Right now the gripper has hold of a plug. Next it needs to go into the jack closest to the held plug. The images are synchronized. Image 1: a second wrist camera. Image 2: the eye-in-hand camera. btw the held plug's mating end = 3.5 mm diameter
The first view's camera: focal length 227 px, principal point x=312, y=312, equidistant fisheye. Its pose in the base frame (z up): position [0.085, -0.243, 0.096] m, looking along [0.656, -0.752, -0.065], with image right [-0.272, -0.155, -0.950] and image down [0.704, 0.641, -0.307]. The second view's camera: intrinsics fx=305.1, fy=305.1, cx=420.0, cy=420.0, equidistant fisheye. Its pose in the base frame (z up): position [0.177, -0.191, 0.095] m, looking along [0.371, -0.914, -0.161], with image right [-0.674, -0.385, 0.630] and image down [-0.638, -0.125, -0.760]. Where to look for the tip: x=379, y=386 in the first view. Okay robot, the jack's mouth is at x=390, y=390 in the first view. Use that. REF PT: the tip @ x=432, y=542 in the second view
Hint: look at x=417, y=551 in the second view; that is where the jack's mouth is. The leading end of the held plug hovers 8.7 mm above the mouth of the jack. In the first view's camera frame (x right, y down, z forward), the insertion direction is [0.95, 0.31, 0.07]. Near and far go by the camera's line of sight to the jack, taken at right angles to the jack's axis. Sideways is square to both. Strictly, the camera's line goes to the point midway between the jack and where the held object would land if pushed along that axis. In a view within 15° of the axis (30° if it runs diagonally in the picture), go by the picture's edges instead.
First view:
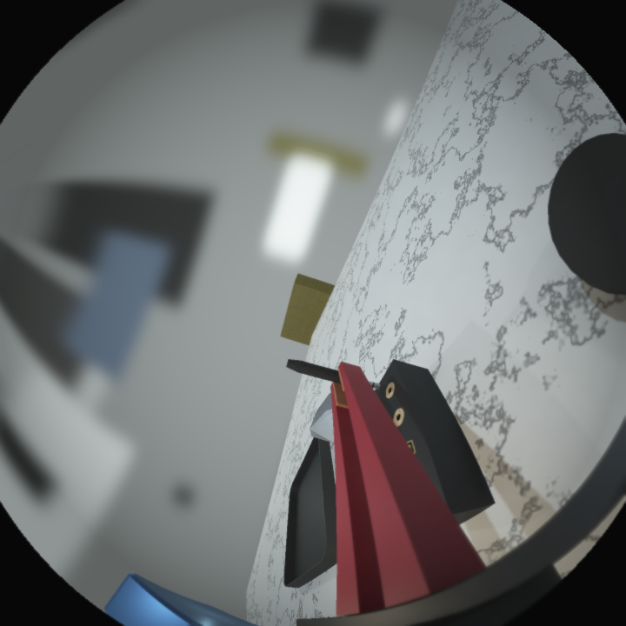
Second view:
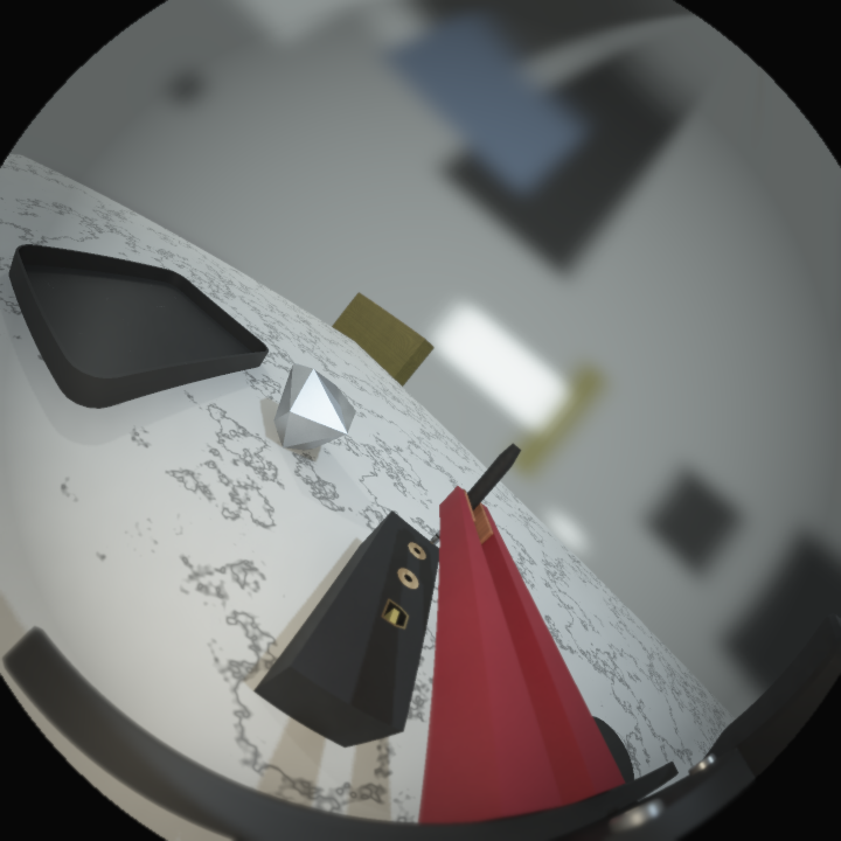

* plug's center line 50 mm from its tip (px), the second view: x=509, y=456
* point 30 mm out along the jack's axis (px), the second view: x=462, y=505
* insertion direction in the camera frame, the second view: [-0.63, 0.76, 0.16]
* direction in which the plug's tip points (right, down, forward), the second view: [-0.61, 0.78, 0.15]
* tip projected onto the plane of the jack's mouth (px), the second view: x=420, y=555
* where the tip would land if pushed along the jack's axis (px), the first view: x=392, y=389
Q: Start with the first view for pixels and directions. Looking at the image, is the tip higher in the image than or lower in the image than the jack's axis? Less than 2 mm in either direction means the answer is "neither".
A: neither
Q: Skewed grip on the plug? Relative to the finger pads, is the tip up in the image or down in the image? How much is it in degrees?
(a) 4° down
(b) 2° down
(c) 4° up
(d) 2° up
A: d
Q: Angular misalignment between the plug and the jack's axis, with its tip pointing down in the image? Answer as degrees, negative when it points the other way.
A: -1
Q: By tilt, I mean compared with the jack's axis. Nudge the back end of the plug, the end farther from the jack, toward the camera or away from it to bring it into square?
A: Toward the camera
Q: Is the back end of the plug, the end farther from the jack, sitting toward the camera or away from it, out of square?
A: Away from it
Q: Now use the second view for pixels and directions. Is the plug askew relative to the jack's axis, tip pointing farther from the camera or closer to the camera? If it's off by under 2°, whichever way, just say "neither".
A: neither
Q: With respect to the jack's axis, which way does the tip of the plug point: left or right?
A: right
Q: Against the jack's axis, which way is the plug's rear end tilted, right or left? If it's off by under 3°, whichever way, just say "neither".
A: neither
